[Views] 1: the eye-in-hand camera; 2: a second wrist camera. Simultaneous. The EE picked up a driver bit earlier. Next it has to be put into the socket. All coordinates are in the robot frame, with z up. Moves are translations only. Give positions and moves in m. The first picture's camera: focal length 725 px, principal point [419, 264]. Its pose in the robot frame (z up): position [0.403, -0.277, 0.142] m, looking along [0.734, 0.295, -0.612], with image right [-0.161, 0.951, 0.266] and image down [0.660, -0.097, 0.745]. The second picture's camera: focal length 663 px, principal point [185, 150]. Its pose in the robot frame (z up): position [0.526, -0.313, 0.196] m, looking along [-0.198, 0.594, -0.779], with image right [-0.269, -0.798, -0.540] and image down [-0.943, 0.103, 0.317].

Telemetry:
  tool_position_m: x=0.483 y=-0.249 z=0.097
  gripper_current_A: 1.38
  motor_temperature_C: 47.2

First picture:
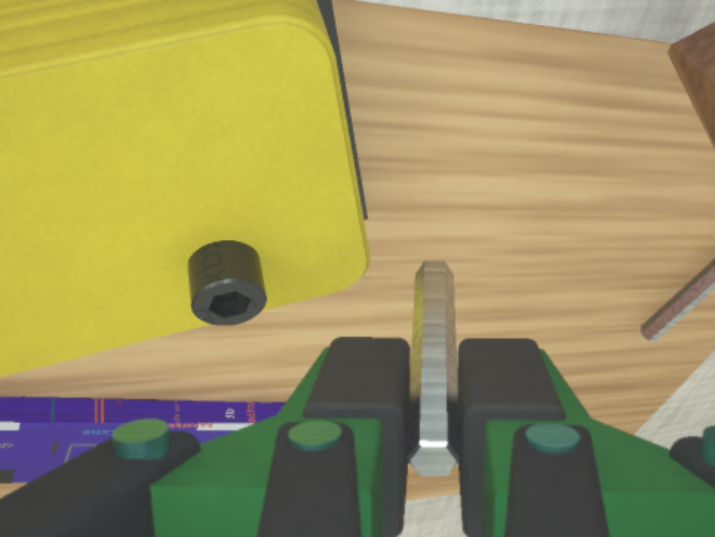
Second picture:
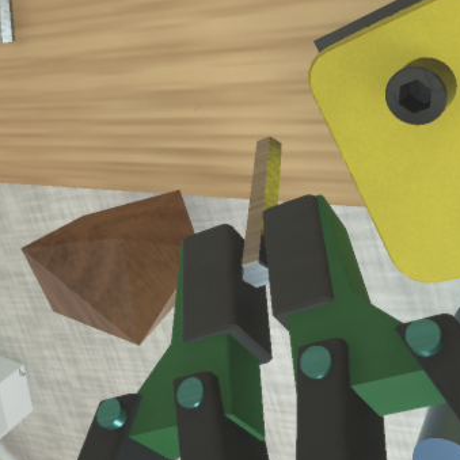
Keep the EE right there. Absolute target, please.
x=0.483 y=-0.249 z=0.097

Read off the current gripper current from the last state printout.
1.38 A
